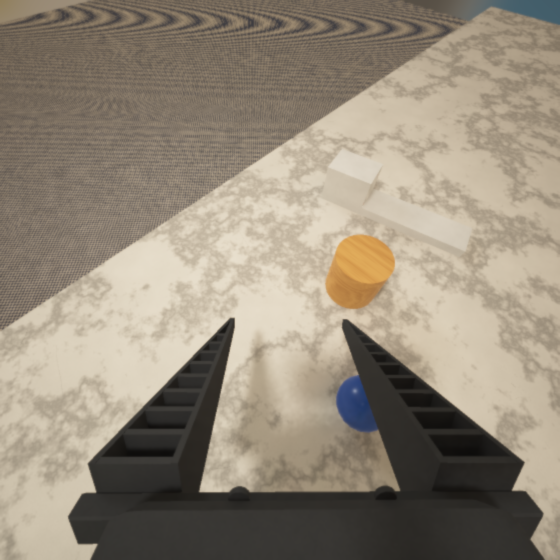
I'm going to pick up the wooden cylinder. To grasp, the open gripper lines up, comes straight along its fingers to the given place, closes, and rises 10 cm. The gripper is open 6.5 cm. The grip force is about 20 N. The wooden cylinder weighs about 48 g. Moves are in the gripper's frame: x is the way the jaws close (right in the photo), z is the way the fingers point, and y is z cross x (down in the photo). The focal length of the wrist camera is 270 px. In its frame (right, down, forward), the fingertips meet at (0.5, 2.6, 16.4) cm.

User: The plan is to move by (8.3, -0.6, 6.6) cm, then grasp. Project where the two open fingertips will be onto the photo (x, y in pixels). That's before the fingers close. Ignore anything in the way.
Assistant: (345, 277) and (422, 279)

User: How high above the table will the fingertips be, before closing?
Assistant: 2.8 cm

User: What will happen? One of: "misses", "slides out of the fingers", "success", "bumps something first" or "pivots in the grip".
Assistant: bumps something first

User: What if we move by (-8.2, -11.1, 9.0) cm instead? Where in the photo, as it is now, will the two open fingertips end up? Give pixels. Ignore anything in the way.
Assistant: (139, 135) and (224, 137)

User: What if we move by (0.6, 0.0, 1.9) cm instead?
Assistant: (248, 308) and (344, 309)

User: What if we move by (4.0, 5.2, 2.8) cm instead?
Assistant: (294, 364) and (378, 365)

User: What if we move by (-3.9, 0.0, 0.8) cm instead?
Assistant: (173, 315) and (277, 316)
